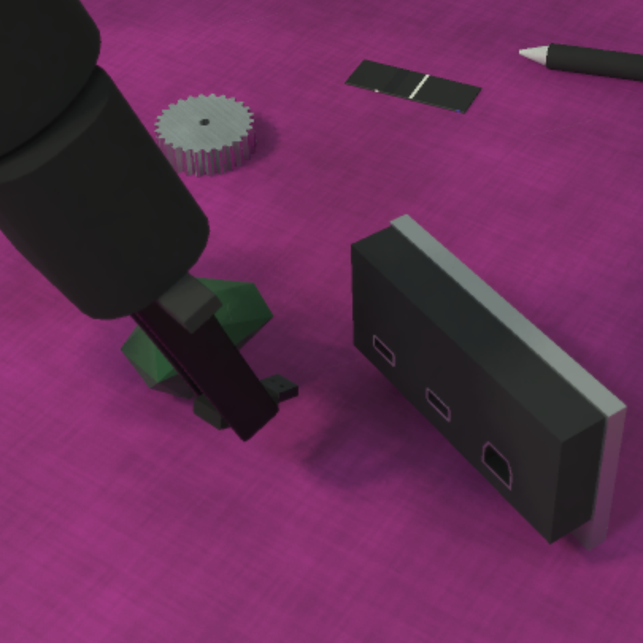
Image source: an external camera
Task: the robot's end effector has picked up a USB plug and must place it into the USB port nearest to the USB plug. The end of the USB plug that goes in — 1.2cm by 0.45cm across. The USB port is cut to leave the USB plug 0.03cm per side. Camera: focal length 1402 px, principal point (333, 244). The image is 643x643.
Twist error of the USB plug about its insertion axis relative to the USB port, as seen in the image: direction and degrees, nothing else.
counterclockwise 10.9°
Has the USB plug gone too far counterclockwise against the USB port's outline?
Yes
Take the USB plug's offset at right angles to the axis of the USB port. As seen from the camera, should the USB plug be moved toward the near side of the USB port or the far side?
far
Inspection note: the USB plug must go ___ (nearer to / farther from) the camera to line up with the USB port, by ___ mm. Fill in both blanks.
Farther from, 3 mm
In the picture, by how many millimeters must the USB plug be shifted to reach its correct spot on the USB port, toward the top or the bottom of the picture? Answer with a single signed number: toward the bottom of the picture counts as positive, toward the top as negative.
+5 mm
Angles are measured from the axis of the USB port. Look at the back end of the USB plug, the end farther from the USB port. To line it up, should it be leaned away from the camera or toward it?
Away
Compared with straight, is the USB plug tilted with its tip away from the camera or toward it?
It's tilted with its tip away from the camera.
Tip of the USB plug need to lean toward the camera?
Yes
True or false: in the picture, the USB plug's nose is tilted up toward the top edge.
False
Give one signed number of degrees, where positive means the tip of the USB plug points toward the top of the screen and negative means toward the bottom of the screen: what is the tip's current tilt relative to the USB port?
-5.2
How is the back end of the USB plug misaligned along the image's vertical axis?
Tilted up
